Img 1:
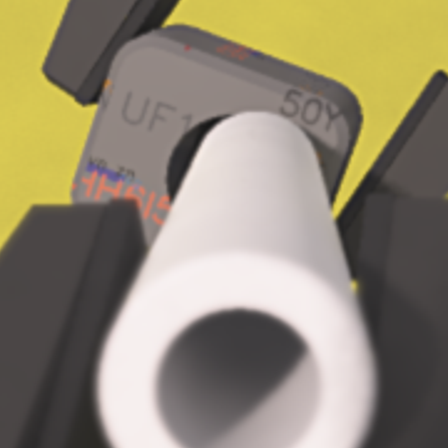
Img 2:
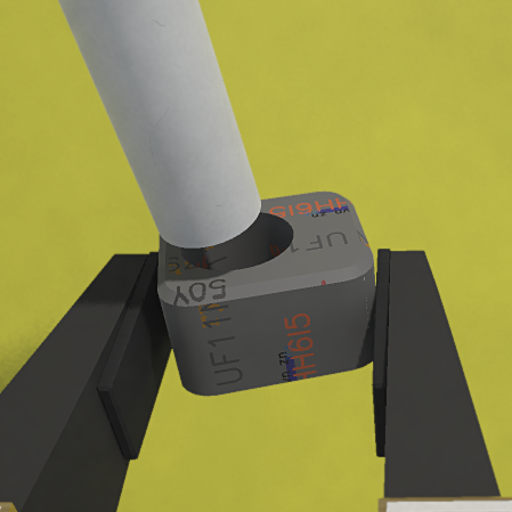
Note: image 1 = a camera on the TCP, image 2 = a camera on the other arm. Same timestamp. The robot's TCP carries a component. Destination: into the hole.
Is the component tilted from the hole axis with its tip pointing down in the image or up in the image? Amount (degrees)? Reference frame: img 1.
4 degrees down
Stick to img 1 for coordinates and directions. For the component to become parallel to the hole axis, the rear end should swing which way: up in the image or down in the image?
Down
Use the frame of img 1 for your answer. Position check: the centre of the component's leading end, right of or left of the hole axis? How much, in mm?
4.6 mm right
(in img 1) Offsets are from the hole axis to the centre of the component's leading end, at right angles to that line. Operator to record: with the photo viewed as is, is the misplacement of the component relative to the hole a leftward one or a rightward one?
Rightward
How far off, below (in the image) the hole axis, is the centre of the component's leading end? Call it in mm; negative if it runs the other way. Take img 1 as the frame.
-2.7
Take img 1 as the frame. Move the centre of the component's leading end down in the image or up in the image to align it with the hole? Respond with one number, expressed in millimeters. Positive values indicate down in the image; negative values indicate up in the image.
2.7
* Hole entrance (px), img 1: [233, 181]
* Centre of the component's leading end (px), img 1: [257, 172]
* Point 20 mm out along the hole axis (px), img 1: [205, 210]
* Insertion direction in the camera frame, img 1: [0.00, -0.20, 0.98]
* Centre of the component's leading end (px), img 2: [209, 213]
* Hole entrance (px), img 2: [237, 239]
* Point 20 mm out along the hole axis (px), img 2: [216, 127]
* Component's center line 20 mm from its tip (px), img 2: [167, 101]
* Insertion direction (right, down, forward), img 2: [0.04, 0.83, 0.56]
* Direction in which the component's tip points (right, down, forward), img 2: [0.12, 0.73, 0.67]
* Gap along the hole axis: 7.7 mm
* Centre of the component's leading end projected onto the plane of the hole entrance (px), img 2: [218, 255]
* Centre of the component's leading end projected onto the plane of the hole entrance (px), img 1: [266, 162]
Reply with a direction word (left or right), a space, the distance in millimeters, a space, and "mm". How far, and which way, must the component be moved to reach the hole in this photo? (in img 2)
right 3.5 mm
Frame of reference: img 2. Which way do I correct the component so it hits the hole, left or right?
right
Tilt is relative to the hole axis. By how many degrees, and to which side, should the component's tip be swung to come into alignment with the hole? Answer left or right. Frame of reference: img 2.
7 degrees, left
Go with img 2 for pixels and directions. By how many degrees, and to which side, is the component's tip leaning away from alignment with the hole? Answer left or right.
7 degrees, right
